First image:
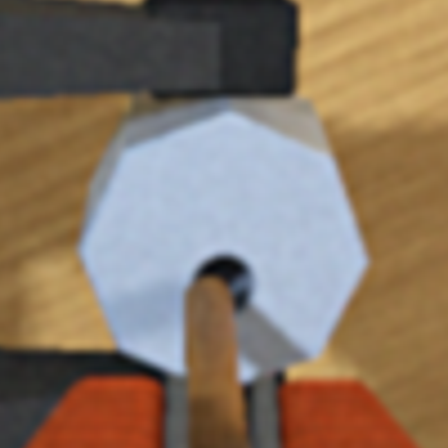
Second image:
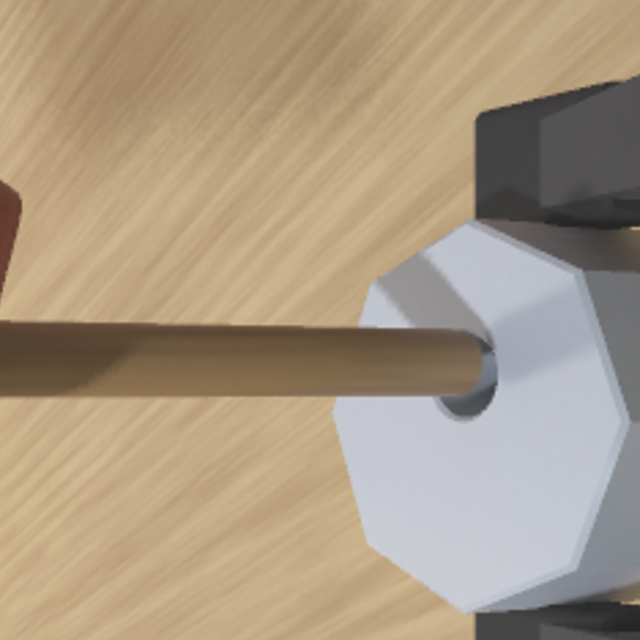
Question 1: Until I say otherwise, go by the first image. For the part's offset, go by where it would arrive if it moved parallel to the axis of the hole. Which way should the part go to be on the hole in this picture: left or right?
right
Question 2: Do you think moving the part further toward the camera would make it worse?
No
